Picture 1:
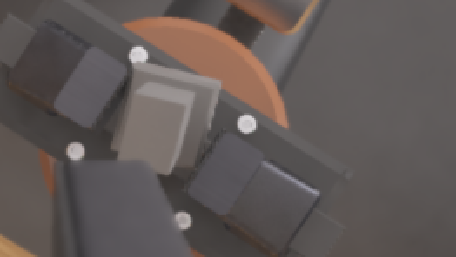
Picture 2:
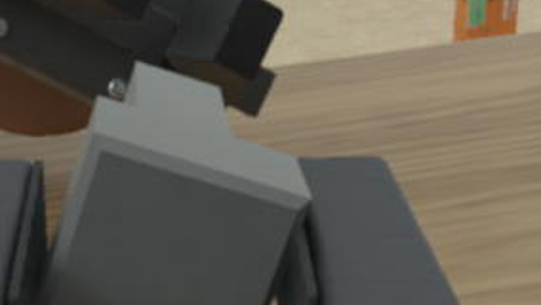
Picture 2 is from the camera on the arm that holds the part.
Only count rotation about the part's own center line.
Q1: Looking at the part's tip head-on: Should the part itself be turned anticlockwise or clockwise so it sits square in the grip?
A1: Clockwise
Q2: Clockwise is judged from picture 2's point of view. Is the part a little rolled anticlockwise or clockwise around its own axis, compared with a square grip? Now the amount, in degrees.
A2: 18 deg clockwise
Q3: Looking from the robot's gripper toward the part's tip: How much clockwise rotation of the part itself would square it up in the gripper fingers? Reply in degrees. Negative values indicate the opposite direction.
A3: -18
